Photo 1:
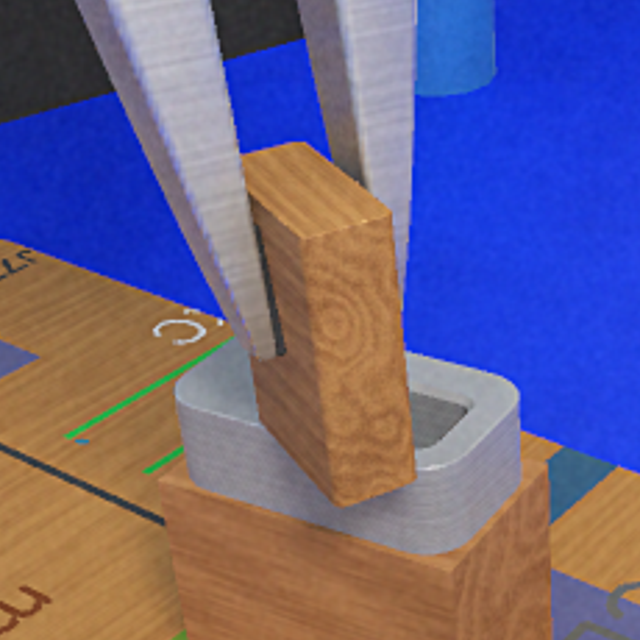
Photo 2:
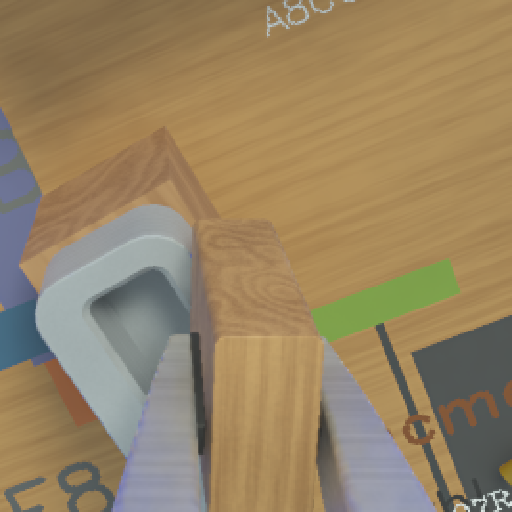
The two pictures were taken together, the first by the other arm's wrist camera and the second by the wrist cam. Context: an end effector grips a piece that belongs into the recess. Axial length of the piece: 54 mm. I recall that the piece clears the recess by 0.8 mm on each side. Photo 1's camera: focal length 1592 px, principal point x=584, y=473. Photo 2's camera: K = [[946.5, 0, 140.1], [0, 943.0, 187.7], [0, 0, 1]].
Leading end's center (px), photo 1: x=336, y=448
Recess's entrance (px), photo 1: x=365, y=401
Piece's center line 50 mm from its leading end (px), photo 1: x=305, y=208
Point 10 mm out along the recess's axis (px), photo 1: x=361, y=358
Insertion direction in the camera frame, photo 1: [0.00, 0.82, 0.57]
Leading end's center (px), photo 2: x=230, y=300
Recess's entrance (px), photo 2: x=166, y=357
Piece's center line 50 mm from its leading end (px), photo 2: x=261, y=427
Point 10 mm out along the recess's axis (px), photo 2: x=167, y=380
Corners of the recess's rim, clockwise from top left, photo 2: x=84, y=308, x=158, y=267, x=246, y=405, x=174, y=442
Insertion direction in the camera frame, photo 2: [0.00, -0.30, 0.95]
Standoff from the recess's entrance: 2 mm
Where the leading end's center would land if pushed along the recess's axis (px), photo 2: x=229, y=296
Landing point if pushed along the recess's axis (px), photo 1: x=336, y=455
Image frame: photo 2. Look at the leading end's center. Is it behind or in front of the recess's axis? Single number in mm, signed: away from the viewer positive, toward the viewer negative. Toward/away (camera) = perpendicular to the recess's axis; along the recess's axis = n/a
-13
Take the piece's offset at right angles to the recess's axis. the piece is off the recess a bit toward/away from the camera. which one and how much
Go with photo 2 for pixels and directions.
toward, 13 mm
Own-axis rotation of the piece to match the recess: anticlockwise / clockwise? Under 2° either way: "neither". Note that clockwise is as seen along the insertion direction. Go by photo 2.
Anticlockwise
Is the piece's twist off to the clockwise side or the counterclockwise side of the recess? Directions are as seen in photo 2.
clockwise
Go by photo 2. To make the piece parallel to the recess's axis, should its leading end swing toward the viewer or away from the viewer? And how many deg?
0°
